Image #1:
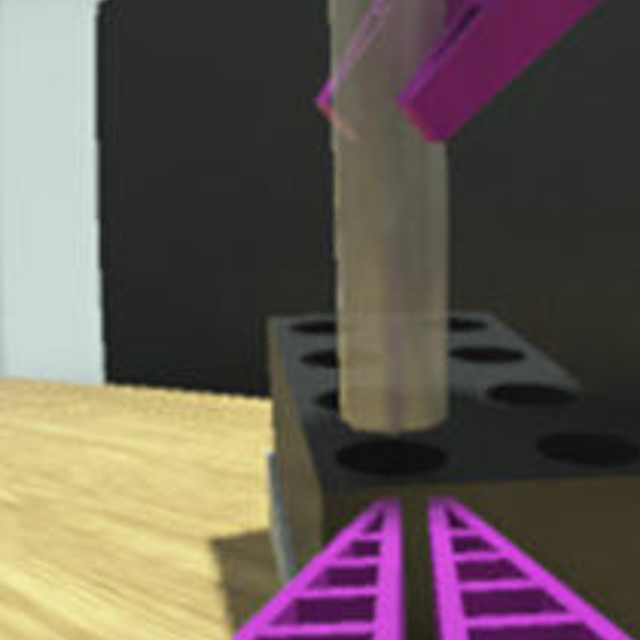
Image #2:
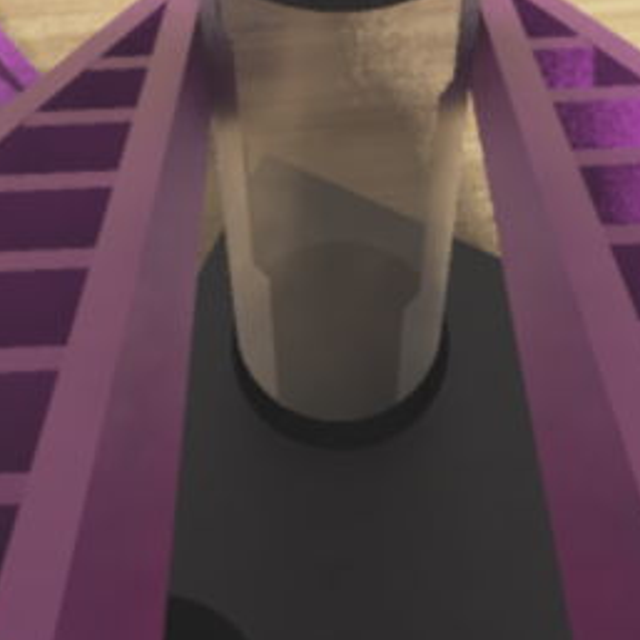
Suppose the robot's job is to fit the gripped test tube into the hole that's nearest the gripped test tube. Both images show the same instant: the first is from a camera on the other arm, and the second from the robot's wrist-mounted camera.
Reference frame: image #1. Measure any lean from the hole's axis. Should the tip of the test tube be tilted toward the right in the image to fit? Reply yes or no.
no
